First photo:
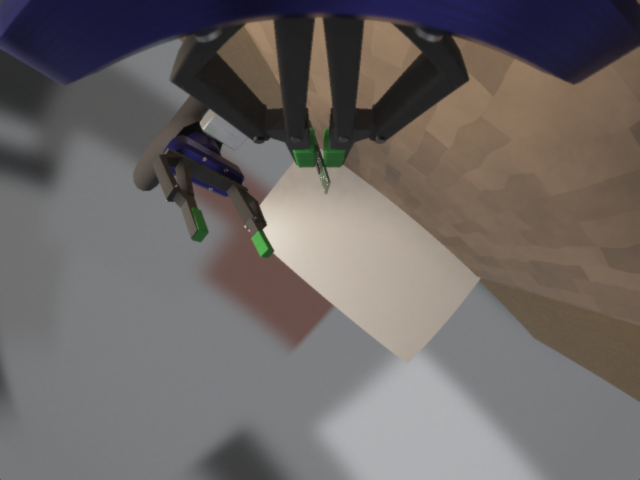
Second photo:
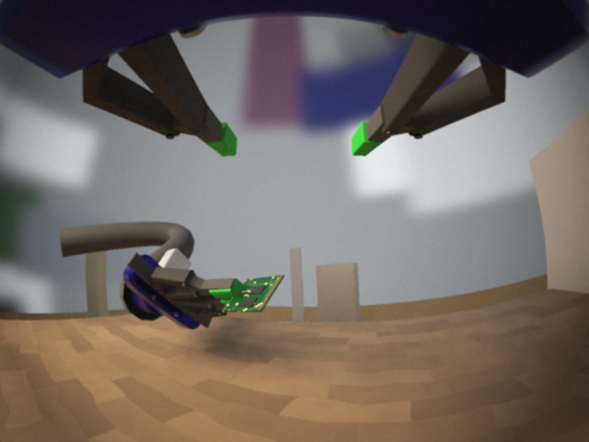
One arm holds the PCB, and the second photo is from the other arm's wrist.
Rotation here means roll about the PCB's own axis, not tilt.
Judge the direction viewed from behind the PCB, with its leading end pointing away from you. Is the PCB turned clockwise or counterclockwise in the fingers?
Counterclockwise

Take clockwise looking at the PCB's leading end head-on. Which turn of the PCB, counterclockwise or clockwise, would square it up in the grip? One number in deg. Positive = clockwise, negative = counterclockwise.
-17

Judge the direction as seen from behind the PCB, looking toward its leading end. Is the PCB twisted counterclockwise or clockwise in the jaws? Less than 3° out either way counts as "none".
Counterclockwise

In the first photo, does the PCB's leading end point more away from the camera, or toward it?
Away
